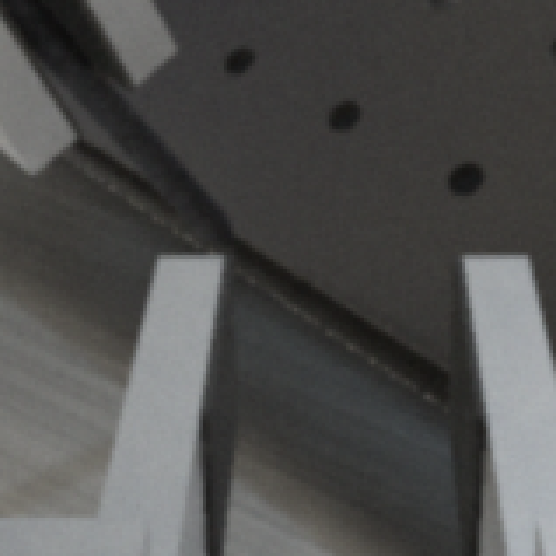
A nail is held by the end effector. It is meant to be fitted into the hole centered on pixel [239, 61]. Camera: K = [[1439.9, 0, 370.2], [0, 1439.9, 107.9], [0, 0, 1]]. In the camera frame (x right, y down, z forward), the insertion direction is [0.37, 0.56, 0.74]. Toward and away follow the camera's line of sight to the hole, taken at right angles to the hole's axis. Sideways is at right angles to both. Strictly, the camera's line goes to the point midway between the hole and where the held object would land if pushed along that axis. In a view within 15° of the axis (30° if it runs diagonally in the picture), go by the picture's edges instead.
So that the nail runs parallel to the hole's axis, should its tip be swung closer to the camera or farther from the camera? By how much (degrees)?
Farther, 0.1°

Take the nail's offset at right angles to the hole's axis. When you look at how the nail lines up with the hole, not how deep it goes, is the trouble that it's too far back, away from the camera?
No

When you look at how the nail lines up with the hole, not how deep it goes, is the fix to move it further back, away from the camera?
Yes

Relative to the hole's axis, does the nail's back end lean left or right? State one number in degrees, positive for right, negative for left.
0.4

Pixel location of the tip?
(236,251)

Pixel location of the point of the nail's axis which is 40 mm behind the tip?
(39,30)

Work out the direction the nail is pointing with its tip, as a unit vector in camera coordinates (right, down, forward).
[0.36, 0.56, 0.74]

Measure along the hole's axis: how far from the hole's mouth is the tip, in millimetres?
0.2 mm

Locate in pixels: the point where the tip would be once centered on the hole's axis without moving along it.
(238,60)

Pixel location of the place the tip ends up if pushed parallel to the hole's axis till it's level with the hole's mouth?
(236,252)
